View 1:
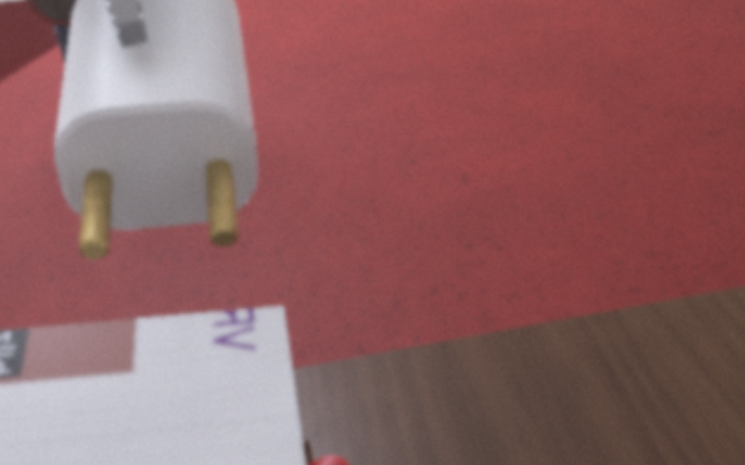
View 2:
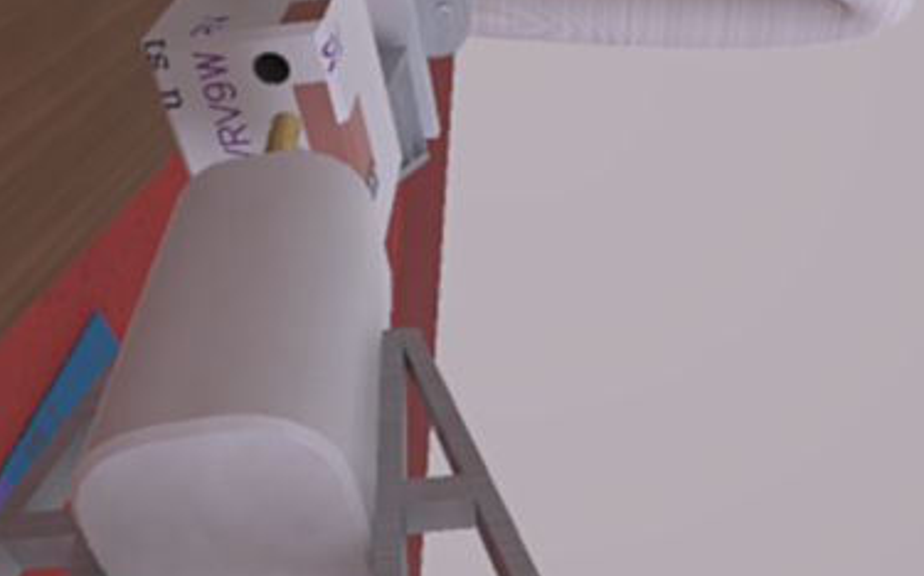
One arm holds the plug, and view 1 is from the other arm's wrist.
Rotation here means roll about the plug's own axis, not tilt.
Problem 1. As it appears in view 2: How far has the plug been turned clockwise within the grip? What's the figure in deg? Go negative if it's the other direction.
-6
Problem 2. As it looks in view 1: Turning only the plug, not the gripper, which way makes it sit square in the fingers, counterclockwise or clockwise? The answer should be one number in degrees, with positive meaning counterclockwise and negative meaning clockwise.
6
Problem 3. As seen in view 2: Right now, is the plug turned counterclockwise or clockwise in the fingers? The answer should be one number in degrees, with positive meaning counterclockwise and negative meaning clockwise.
6
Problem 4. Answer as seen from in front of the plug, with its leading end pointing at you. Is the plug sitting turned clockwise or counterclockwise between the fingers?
clockwise
